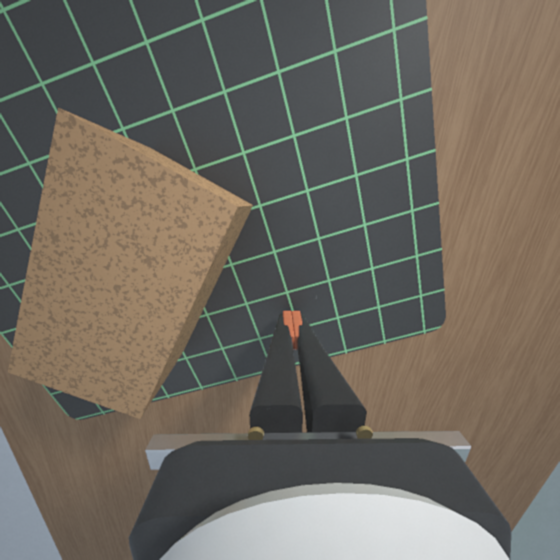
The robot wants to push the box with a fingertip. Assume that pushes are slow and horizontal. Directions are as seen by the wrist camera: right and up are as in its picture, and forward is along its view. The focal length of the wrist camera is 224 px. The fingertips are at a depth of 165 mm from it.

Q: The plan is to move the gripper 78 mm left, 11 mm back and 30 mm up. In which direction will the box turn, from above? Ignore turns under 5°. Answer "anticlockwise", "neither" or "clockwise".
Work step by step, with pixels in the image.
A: The push goes from (291, 316) to (179, 275).
In the image, it goes mostly left.
The center of mass is at (145, 278). Projected to the push's height, it's at (163, 268).
The push's line passes through the center of mass.
Pushing left, through the center of mass, slides it with almost no turn.
Answer: neither
